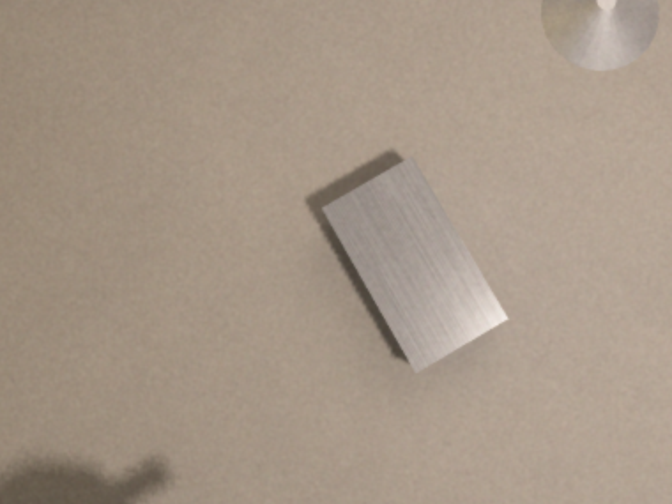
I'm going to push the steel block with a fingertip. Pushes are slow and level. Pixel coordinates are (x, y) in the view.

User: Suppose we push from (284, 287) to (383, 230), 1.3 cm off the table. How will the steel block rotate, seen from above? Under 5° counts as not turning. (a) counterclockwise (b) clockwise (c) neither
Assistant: b
